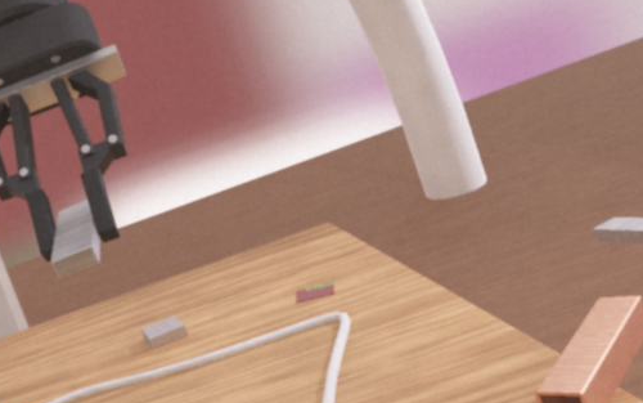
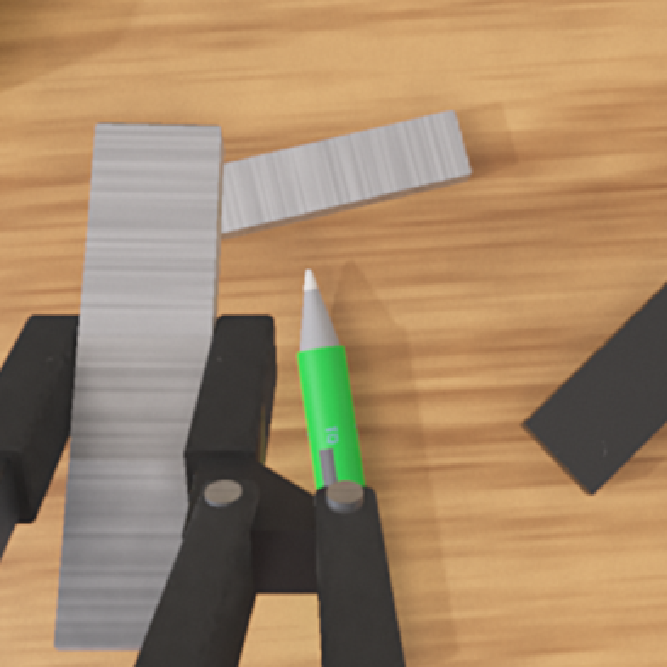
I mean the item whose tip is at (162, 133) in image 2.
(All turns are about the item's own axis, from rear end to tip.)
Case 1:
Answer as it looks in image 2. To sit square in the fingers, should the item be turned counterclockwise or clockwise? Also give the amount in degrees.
counterclockwise, 3°
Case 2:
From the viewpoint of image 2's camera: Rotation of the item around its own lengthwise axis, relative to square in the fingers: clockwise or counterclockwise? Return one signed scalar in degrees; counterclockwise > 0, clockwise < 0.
-3
